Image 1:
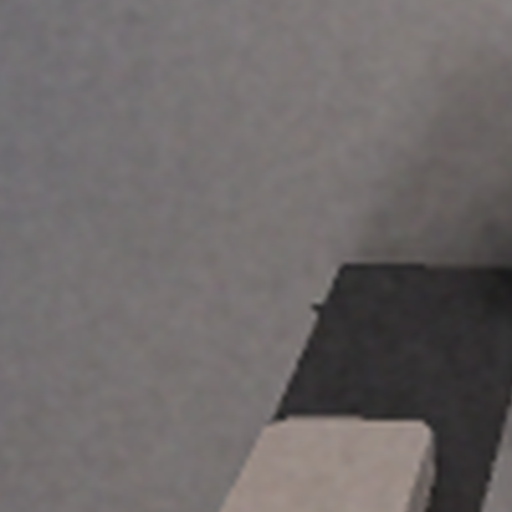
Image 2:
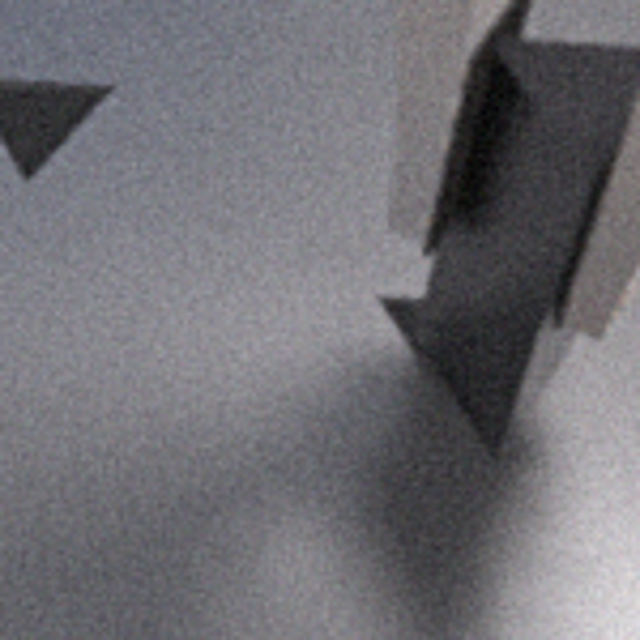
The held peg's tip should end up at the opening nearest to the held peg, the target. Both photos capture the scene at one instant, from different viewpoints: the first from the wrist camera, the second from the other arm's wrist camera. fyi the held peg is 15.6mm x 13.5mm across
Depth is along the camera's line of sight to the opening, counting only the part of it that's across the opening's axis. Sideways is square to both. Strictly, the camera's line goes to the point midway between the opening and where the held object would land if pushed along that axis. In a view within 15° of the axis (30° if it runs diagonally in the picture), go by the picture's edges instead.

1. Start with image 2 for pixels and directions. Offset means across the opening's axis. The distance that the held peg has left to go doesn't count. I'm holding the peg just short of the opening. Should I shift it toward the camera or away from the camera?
I should shift it away from the camera.
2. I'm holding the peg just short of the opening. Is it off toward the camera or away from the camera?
It's off toward the camera.
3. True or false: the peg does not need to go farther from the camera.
False
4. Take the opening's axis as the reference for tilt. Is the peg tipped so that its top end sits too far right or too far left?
right
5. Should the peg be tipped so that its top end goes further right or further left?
left
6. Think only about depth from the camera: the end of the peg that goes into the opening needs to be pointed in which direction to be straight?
Toward the camera
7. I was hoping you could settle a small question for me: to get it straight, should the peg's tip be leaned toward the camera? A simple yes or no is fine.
Yes
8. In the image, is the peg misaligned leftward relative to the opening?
No
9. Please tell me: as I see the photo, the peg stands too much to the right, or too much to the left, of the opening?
Too much to the right
